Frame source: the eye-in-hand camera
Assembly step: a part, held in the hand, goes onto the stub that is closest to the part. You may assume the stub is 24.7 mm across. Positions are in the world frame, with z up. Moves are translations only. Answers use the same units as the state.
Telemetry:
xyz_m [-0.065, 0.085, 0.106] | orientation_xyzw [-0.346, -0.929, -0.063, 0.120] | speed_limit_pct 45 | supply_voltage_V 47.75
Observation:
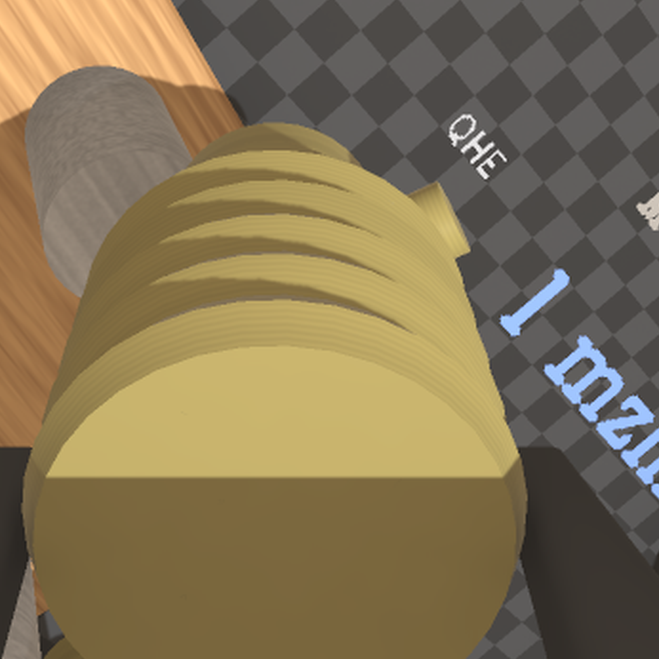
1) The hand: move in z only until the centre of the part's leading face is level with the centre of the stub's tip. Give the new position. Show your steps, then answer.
Now at [-0.065, 0.085, 0.106]
Move by [0.000, 0.000, -0.004]
x: -0.065 + 0.000 = -0.065
y: 0.085 + 0.000 = 0.085
z: 0.106 - 0.004 = 0.102
=> [-0.065, 0.085, 0.102]

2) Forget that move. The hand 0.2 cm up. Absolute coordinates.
[-0.065, 0.085, 0.108]
